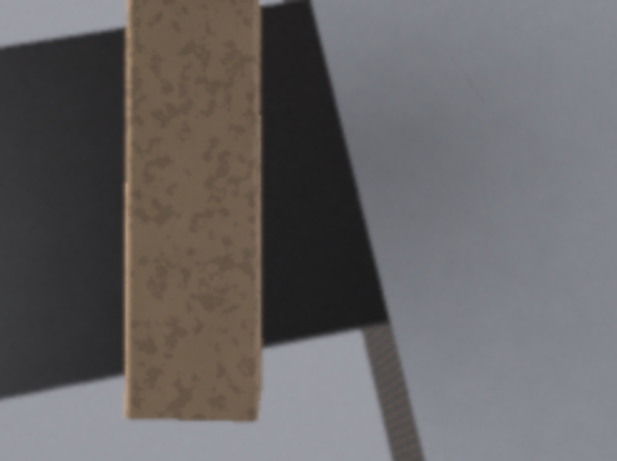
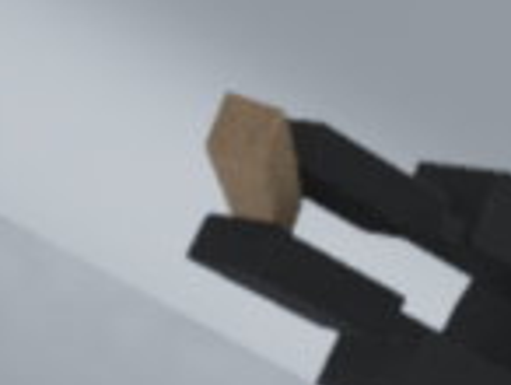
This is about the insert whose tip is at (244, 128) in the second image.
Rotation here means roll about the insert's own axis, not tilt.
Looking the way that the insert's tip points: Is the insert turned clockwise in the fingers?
Yes
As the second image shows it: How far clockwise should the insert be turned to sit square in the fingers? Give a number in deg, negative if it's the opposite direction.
5
